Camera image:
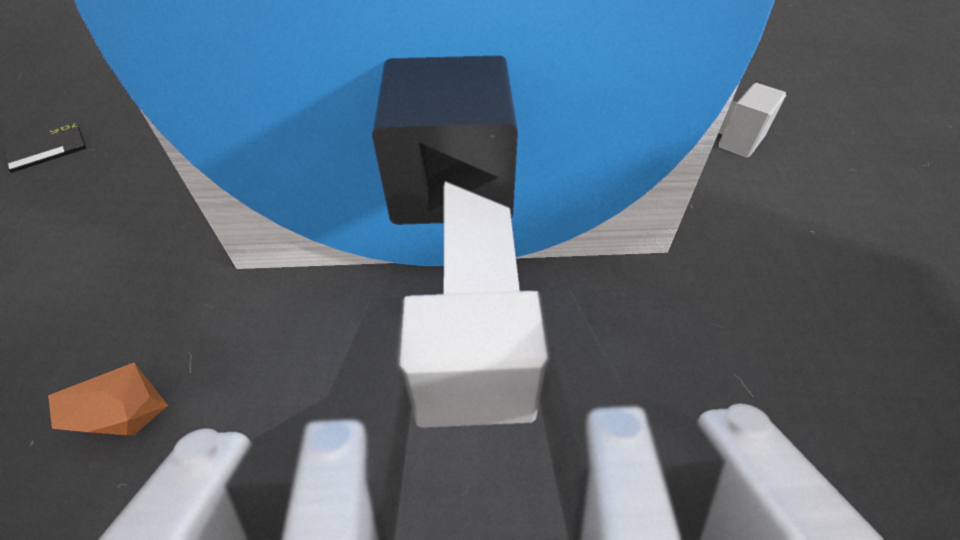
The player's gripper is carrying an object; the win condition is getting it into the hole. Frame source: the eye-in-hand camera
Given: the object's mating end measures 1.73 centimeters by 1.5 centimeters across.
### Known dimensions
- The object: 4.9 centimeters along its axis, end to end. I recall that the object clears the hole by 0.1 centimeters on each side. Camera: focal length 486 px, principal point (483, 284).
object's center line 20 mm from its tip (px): (470, 273)
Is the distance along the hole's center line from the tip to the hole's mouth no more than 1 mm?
no
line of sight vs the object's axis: 42°
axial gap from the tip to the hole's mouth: 4.6 mm
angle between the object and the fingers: 22°
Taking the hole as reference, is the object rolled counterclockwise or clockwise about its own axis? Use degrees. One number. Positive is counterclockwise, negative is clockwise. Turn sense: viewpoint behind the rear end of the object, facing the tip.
0
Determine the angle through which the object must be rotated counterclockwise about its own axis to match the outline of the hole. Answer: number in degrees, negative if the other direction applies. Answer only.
0
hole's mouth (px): (448, 178)
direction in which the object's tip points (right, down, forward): [-0.05, -0.77, 0.63]
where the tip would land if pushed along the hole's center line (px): (467, 197)
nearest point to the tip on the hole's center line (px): (448, 191)
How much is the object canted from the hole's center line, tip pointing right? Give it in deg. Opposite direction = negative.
0
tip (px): (468, 209)
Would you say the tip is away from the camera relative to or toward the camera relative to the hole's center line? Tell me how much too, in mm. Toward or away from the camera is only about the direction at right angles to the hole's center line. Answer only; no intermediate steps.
5.7 mm away
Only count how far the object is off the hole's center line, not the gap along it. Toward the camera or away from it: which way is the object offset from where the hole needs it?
Away
